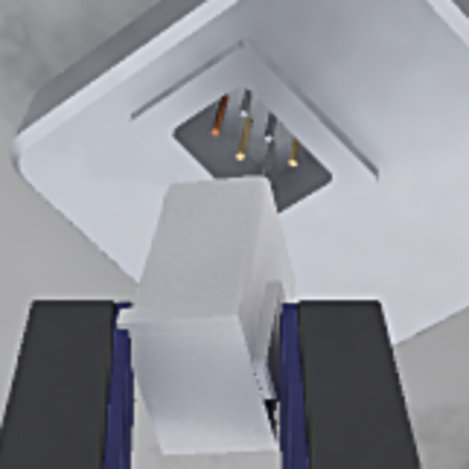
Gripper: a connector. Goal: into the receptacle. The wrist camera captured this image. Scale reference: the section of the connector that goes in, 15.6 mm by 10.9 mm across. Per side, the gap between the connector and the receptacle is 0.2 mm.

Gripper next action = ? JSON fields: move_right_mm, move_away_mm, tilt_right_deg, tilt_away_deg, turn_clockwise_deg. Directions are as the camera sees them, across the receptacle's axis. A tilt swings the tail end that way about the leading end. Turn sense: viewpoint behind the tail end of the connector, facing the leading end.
{"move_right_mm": 0.1, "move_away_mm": 0.1, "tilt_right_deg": 0, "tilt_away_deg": 0, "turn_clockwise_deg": -29}
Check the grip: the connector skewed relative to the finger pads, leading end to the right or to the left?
right
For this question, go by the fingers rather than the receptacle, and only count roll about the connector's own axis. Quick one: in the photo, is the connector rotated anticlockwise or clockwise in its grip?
It's rotated anticlockwise in its grip.
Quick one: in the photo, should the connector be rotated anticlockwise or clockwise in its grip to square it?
It should be rotated clockwise in its grip.
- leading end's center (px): (232, 237)
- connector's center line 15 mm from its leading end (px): (210, 336)
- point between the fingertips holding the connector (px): (206, 351)
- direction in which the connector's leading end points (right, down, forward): [0.16, -0.55, 0.82]
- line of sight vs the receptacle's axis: 38°
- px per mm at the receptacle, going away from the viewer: 7.1
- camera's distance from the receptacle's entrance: 17.7 cm
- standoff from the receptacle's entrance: 14.3 mm
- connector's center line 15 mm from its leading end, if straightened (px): (210, 336)
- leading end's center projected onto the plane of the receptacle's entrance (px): (251, 154)
